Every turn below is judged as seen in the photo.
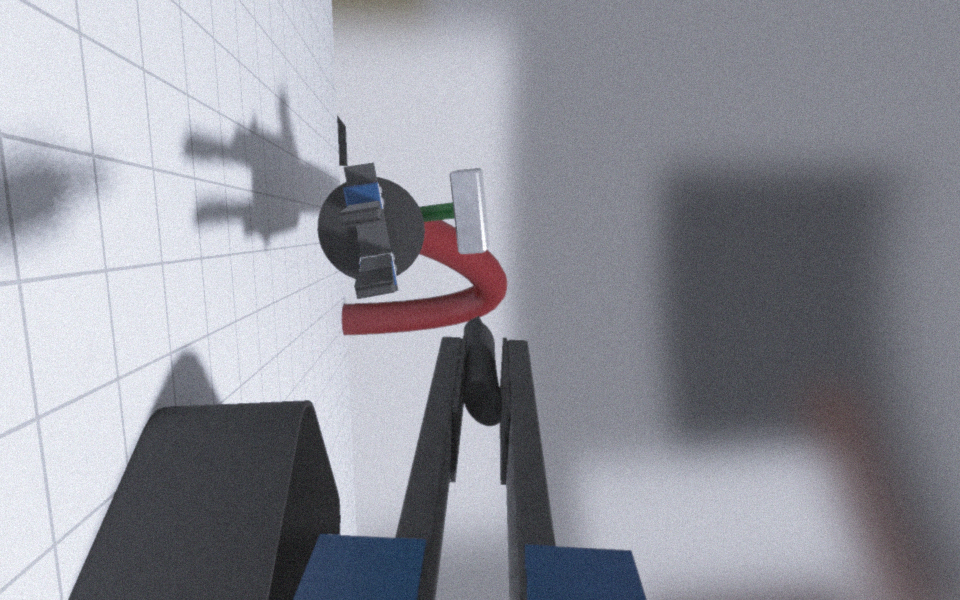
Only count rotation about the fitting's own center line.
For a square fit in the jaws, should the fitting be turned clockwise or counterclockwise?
clockwise

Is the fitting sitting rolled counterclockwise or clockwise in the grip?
counterclockwise
